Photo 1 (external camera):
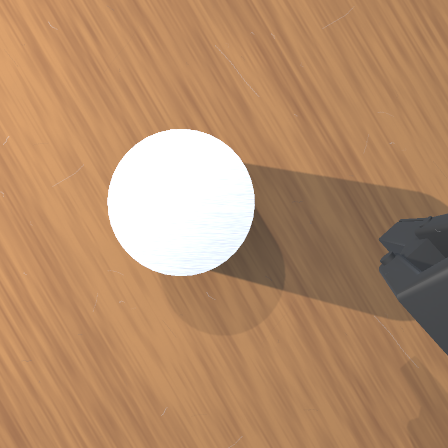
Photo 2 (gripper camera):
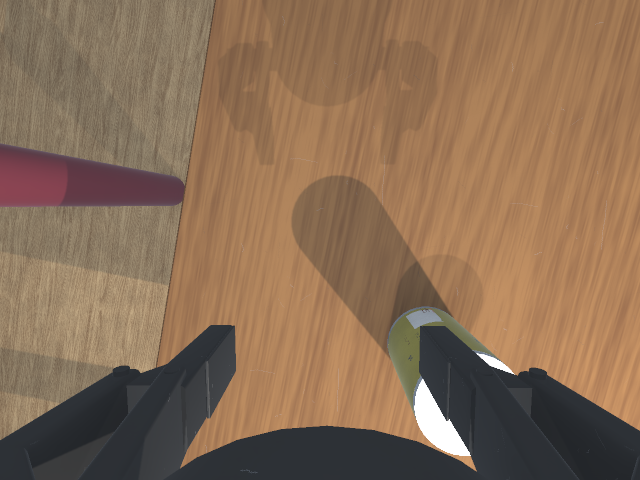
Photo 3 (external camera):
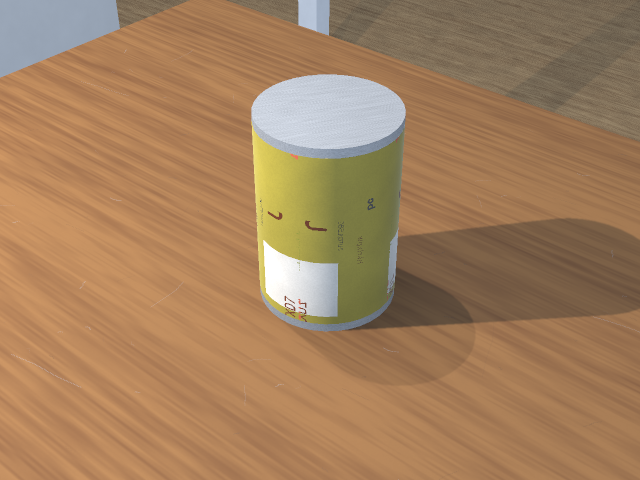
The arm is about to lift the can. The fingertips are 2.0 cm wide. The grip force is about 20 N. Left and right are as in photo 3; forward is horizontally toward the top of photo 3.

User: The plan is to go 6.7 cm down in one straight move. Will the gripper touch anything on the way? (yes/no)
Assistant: no
